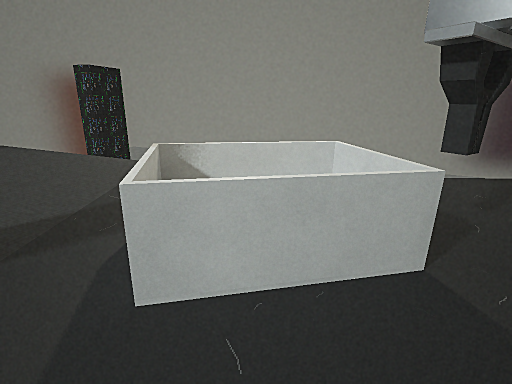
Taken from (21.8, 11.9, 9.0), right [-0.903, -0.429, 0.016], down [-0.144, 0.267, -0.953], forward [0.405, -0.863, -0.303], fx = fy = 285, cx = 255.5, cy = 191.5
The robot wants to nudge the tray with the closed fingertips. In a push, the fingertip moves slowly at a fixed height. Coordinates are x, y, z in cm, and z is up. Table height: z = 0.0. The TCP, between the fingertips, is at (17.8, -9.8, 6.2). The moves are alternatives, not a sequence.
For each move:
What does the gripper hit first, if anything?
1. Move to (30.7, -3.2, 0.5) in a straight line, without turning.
The tray
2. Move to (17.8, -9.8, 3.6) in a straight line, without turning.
Nothing
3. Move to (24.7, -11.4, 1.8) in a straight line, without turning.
The tray
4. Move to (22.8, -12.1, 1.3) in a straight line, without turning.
The tray
